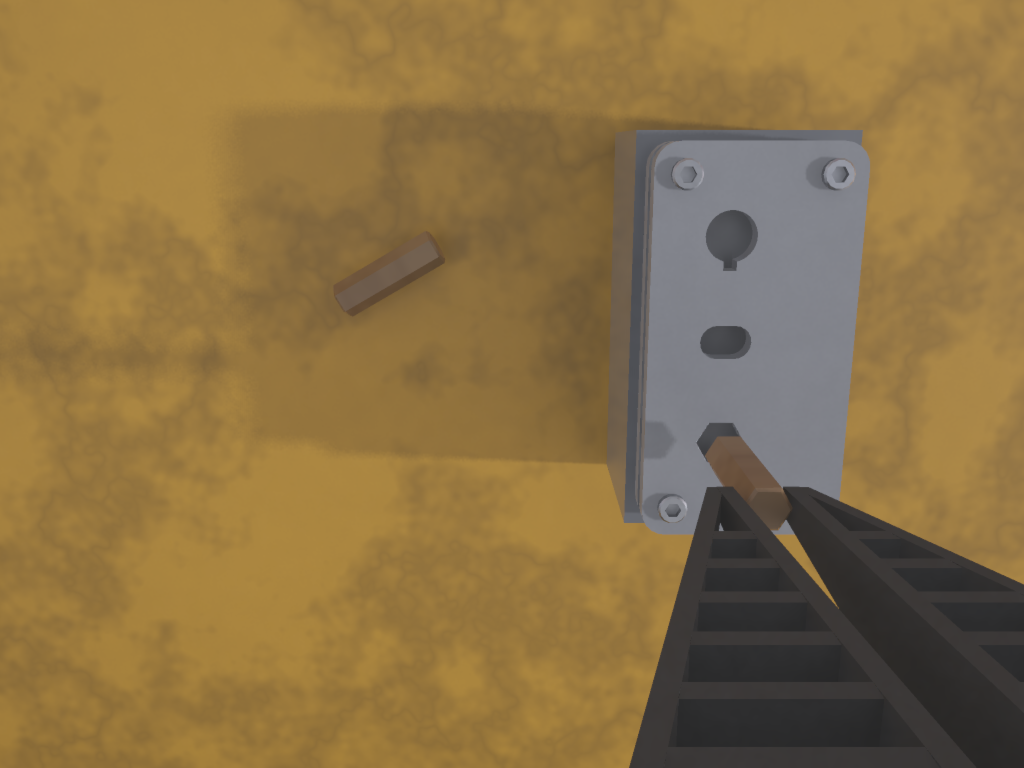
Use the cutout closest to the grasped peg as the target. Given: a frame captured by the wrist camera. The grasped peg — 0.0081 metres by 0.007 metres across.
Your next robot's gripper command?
It's lined up and straight, so guide it straight in.
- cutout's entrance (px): [719, 442]
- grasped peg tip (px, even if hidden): [726, 454]
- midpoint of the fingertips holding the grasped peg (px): [756, 498]
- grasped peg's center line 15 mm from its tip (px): [750, 486]
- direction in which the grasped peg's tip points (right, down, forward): [-0.03, -0.27, 0.96]

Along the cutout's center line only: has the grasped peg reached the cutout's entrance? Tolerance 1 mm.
no
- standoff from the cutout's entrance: 6.2 mm
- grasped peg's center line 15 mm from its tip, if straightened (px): [747, 484]
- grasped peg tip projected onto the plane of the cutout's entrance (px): [719, 443]
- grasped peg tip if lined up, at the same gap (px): [727, 453]
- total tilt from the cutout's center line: 2.1°
